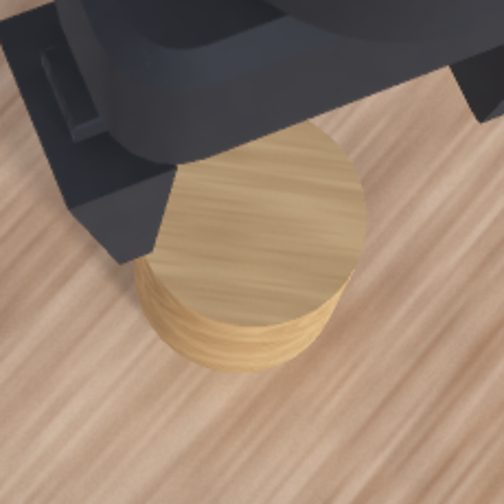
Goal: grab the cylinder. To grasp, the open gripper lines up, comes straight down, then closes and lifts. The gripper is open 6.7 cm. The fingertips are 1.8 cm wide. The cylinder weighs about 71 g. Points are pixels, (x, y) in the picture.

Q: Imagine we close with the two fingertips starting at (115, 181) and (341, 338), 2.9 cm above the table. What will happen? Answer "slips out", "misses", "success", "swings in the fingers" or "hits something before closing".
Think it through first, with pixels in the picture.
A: Way in: clear.
The fingers overlap it by 2.4 cm from their tips.
Width at the pads: 5.2 cm
Once gripped, the pads press on it head-on.
Weight: about 71 g
Center of mass: (243, 244), 0.6 cm horizontally from the middle of where it's gripped
The pads can hold that.
Answer: success
